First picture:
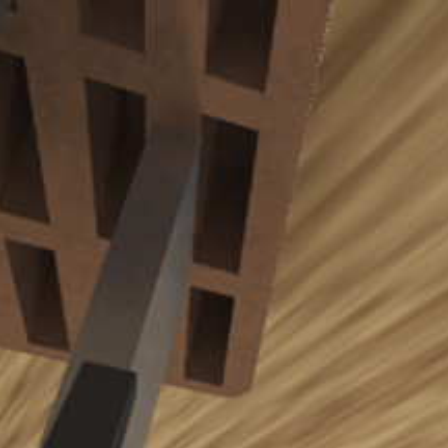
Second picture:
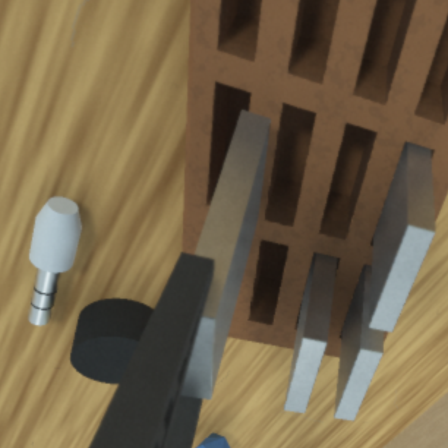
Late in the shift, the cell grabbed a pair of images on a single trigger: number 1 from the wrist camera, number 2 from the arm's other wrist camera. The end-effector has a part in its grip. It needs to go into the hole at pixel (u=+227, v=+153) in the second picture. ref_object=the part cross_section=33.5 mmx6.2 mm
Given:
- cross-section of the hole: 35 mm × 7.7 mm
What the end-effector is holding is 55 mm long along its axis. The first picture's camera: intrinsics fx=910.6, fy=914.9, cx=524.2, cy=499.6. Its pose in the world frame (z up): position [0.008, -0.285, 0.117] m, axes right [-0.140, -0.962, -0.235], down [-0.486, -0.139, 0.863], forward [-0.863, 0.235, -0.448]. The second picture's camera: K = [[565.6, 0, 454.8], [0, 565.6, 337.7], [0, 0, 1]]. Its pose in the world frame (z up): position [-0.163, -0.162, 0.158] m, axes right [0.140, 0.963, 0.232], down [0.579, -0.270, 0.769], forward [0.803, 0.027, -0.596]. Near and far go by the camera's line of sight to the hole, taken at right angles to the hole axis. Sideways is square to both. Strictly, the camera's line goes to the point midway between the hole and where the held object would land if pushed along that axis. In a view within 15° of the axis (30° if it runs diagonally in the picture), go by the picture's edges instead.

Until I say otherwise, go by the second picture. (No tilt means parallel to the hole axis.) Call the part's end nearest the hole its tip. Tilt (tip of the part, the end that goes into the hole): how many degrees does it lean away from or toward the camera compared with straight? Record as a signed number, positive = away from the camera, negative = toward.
-9.6°
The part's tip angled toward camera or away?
toward
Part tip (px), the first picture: [171, 219]
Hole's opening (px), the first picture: [221, 203]
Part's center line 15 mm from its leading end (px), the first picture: [148, 291]
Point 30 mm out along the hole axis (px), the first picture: [180, 371]
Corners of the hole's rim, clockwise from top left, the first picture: [200, 113], [258, 131], [238, 274], [191, 262]
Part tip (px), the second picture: [250, 169]
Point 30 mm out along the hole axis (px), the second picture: [197, 228]
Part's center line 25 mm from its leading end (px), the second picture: [228, 246]
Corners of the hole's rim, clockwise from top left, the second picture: [215, 81], [251, 93], [237, 213], [206, 205]
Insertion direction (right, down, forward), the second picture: [-0.06, -0.75, 0.66]
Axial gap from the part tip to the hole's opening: 4.9 mm
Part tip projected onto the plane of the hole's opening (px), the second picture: [254, 158]
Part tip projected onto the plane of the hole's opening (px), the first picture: [177, 194]
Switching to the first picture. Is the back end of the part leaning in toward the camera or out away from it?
toward
